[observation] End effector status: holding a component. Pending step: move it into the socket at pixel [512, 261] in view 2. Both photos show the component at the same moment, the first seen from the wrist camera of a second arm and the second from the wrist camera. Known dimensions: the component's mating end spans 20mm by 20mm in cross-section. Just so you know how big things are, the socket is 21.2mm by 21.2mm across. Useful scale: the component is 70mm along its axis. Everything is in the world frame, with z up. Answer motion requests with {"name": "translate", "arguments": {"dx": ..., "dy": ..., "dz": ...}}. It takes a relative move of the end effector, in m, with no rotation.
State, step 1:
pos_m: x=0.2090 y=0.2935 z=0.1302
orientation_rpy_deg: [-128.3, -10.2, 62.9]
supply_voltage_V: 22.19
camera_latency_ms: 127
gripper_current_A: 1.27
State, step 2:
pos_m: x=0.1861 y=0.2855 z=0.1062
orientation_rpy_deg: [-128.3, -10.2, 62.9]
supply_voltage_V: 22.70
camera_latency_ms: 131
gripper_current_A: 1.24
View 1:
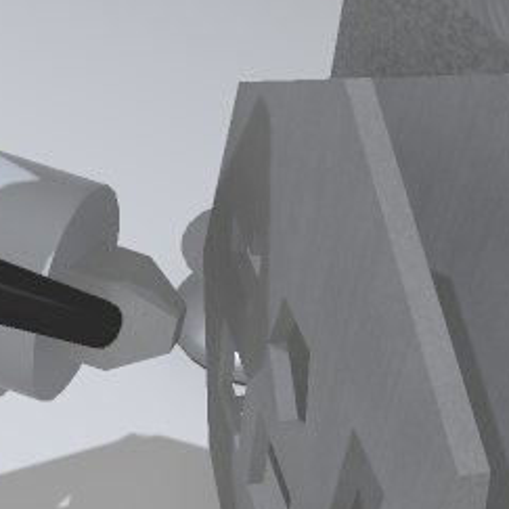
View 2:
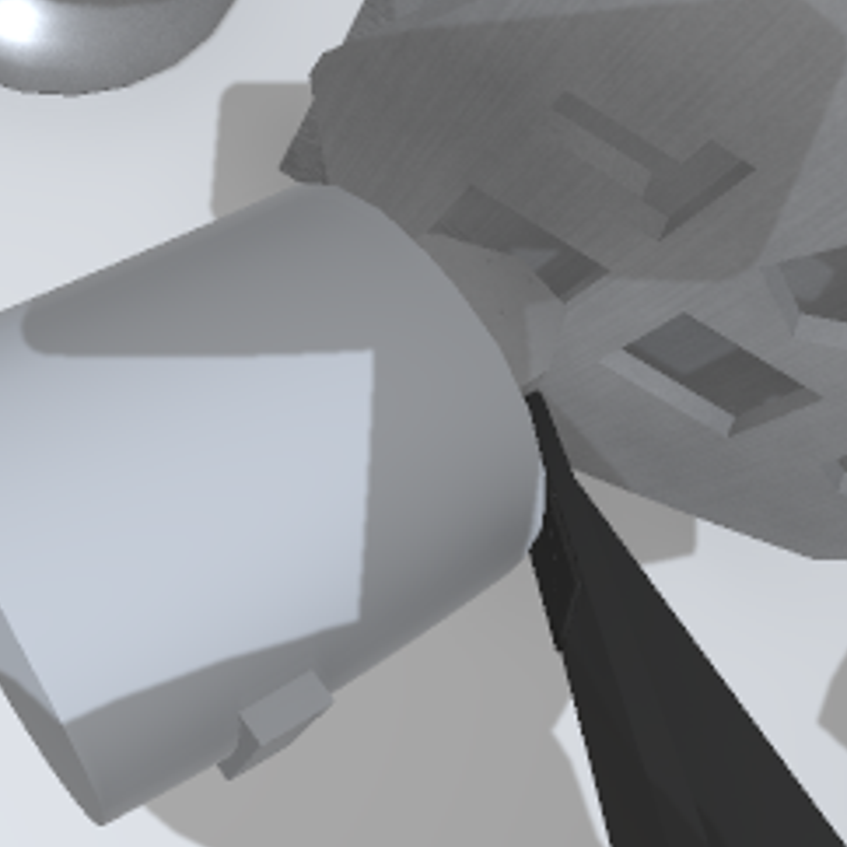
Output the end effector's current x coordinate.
0.1861

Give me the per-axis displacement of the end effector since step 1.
x=-0.0229 y=-0.0080 z=-0.0240
